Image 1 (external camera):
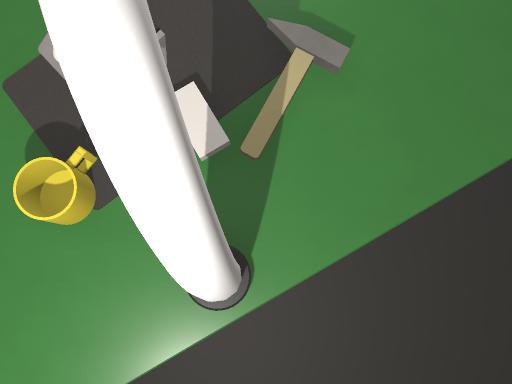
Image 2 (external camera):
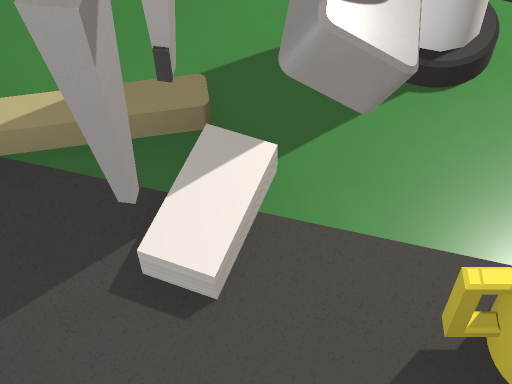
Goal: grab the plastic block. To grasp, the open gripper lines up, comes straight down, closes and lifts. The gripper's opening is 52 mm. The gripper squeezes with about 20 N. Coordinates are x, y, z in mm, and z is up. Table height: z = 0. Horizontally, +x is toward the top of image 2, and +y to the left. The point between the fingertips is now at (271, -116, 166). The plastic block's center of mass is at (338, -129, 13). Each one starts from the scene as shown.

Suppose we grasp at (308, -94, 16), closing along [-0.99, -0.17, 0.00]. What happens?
It slips out as the fingers close.

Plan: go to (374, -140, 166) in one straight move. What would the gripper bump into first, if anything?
Nothing

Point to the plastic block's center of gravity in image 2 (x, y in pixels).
(211, 207)

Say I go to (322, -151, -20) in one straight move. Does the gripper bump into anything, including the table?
Yes

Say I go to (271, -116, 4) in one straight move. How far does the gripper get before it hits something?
About 141 mm
